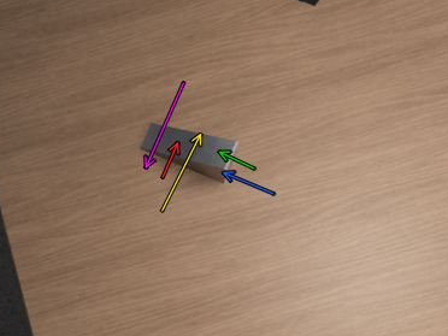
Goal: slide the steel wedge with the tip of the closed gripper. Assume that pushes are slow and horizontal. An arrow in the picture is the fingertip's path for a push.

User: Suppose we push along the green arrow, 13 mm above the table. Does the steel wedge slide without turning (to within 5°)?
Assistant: No.
